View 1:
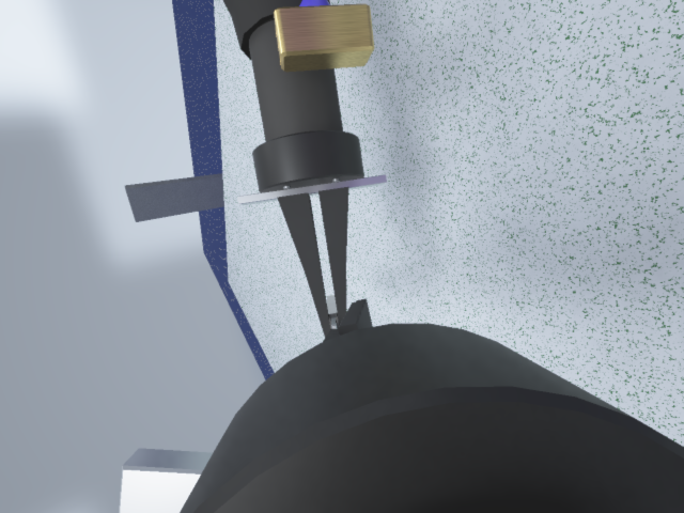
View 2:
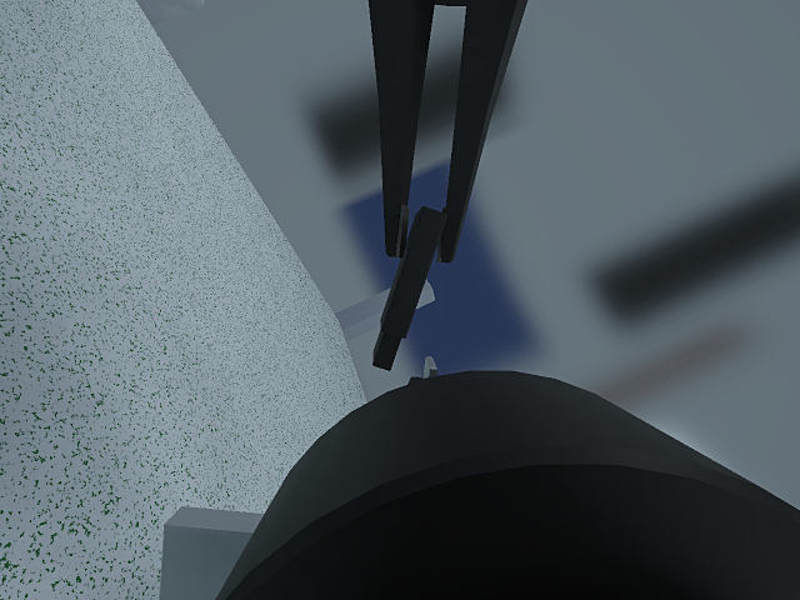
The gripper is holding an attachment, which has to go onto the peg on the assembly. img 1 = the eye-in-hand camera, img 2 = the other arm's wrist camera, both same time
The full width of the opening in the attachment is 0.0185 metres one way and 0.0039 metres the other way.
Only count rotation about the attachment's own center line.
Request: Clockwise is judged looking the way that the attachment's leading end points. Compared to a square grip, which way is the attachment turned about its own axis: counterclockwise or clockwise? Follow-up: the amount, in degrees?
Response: counterclockwise, 18°
